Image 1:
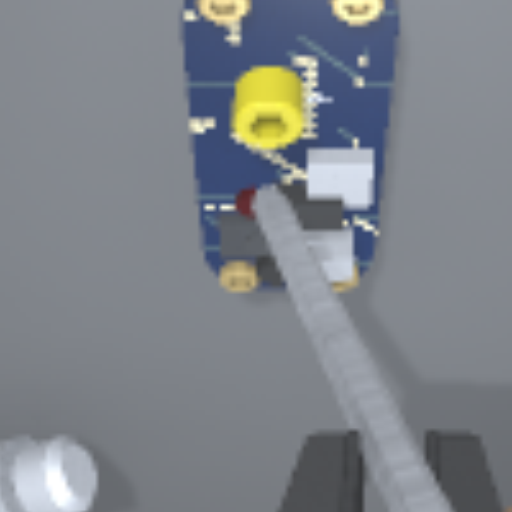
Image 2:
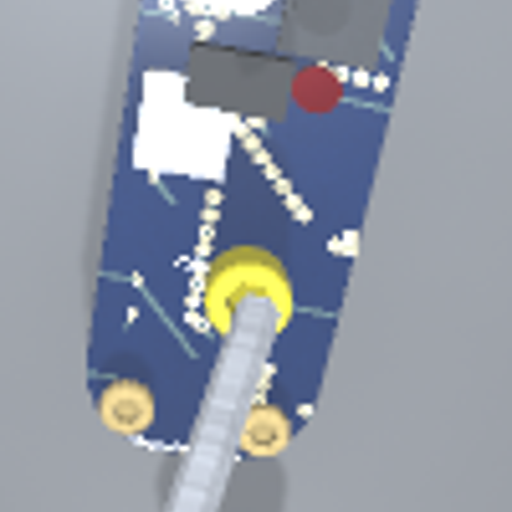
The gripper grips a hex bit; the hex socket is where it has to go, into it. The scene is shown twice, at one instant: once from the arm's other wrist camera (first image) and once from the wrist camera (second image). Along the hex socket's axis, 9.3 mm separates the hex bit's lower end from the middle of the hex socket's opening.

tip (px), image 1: (268, 200)
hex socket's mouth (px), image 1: (268, 127)
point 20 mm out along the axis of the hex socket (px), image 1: (267, 256)
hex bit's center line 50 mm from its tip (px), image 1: (367, 403)
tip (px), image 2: (259, 307)
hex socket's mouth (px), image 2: (249, 304)
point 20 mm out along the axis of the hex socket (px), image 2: (258, 379)
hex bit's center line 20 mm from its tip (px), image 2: (204, 470)
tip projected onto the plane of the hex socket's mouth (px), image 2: (255, 277)
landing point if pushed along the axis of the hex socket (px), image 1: (269, 143)
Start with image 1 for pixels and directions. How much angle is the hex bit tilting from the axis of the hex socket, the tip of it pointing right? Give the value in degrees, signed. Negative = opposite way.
-10
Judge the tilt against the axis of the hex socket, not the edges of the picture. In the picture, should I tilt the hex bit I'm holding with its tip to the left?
No
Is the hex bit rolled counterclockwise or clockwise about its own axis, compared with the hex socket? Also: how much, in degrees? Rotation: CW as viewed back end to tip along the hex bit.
Hard to tell from this view: somewhere between 8 degrees clockwise and 23 degrees counterclockwise. I'd look again from closer, or from another side.
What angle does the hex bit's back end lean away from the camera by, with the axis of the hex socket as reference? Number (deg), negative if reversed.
-32
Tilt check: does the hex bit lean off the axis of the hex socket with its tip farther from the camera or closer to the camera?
farther
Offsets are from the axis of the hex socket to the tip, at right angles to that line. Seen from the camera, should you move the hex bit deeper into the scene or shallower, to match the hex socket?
Shallower
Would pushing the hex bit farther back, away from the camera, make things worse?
Yes
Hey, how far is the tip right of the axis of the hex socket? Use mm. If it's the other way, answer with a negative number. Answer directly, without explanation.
0.0
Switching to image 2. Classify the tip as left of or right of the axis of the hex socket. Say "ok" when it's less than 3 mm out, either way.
ok
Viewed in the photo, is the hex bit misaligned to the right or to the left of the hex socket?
Right
